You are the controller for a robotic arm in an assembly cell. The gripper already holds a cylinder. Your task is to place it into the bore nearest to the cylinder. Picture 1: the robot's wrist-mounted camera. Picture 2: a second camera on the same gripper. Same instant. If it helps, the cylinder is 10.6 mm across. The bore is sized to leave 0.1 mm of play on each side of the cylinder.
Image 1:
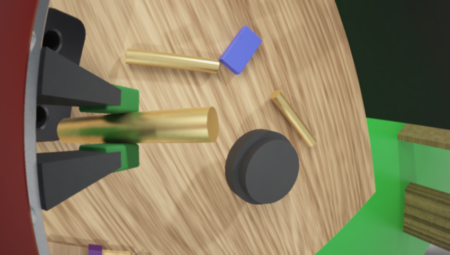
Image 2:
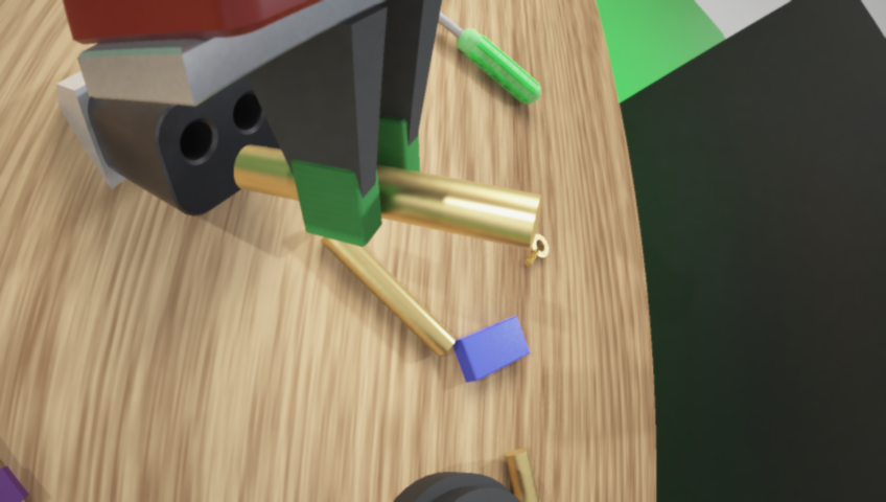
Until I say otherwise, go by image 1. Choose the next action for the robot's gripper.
Swing the cylinder's rear end 13° down in the image and 3° away from the camera, pivoting on its tip. Move the cylinder 1.3 mm up in the image and 0.8 mm toward the camera. Then guide it straight in.
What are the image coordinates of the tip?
(66, 130)
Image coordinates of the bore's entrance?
(39, 117)
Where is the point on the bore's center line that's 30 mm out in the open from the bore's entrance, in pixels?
(74, 130)
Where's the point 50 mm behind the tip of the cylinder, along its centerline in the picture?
(164, 126)
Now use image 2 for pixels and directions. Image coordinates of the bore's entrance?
(198, 141)
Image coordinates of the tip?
(248, 167)
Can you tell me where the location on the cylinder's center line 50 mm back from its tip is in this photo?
(454, 205)
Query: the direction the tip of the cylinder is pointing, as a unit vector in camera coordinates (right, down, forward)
[-0.95, -0.21, 0.25]
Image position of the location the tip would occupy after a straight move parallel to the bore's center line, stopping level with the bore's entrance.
(194, 145)
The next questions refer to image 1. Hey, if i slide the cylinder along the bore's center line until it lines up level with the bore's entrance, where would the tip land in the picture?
(39, 120)
